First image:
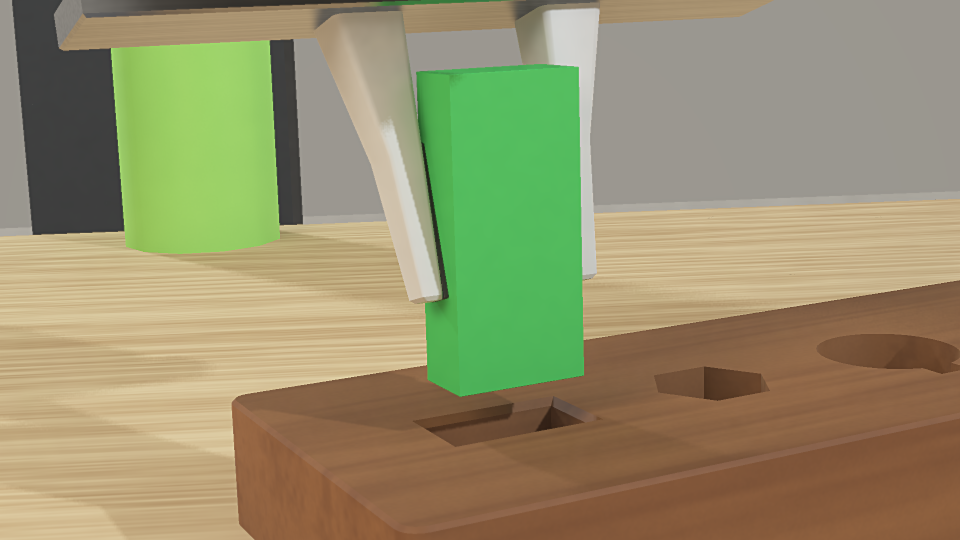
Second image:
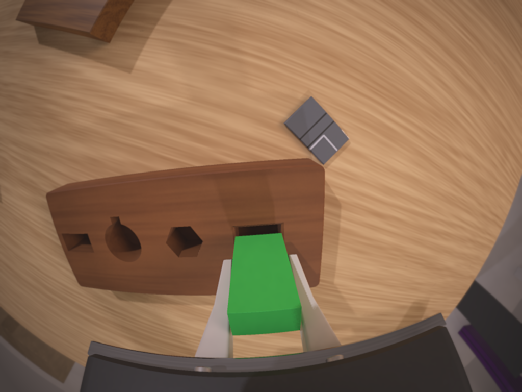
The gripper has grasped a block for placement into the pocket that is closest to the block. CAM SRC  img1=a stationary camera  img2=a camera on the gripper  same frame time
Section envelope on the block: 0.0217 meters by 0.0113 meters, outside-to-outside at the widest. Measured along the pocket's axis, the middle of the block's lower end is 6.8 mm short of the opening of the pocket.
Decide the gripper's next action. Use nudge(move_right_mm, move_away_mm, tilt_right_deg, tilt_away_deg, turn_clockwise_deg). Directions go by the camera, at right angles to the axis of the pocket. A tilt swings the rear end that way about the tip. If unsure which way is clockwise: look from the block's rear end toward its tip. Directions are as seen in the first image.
nudge(0.0, -0.2, 0, 0, 0)
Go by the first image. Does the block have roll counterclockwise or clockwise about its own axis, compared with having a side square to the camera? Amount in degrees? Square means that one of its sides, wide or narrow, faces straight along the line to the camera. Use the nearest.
counterclockwise, 28°
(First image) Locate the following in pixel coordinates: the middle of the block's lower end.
(505, 378)
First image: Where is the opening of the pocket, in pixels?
(507, 420)
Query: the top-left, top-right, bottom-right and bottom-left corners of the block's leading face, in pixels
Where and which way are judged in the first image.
(427, 380), (547, 360), (584, 375), (460, 397)
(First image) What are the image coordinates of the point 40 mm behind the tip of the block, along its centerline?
(498, 122)
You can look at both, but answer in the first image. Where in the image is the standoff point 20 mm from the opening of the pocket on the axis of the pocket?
(503, 295)
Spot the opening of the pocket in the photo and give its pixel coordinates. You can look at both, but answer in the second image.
(258, 238)
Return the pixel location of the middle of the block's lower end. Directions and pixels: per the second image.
(259, 245)
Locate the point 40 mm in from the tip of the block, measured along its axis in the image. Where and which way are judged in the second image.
(264, 305)
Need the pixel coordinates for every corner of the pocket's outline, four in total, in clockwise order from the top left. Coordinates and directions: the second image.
(234, 228), (281, 224), (282, 247), (237, 250)
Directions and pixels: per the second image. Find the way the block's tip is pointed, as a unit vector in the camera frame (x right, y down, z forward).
[-0.05, -0.31, 0.95]
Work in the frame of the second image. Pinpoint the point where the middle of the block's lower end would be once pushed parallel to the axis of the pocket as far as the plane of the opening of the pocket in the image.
(258, 238)
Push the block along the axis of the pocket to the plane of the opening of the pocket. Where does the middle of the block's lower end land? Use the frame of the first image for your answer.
(506, 419)
